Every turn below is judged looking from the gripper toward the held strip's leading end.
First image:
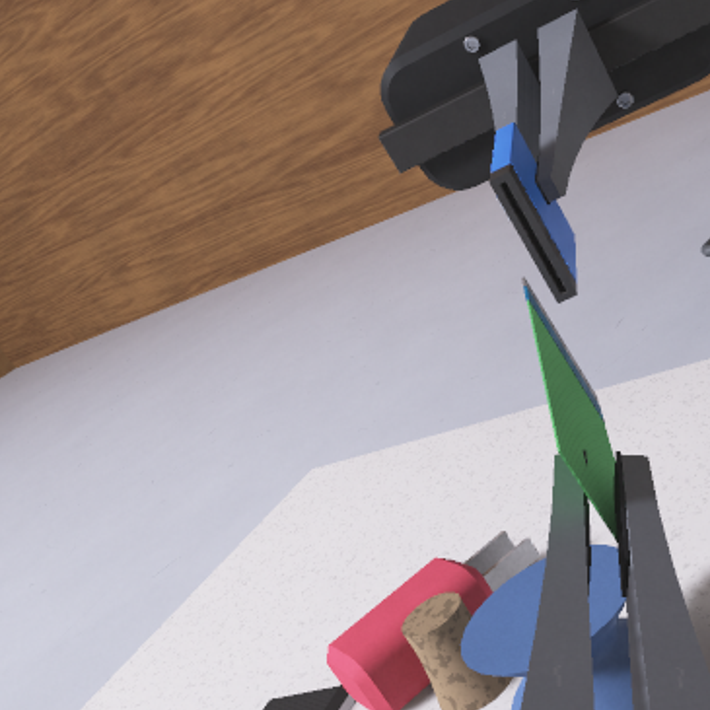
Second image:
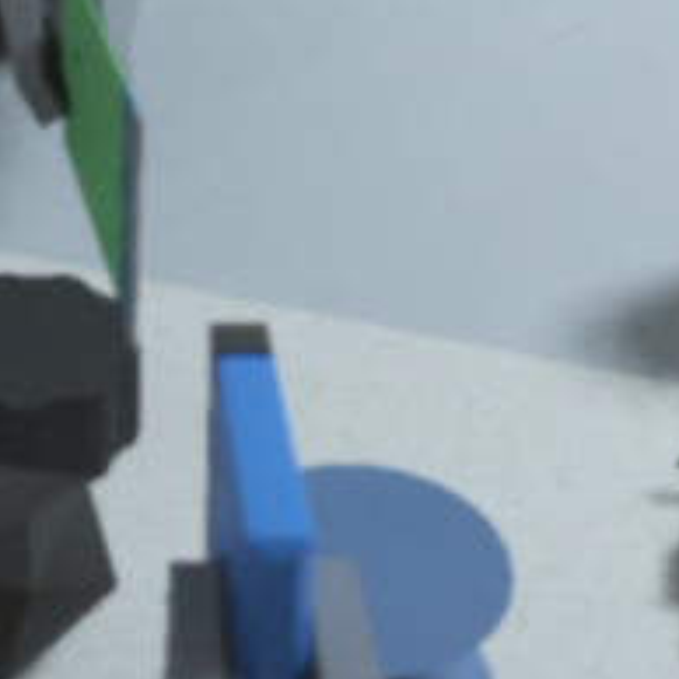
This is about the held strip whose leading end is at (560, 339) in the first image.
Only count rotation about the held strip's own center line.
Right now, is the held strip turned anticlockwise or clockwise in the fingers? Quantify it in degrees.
30 degrees anticlockwise
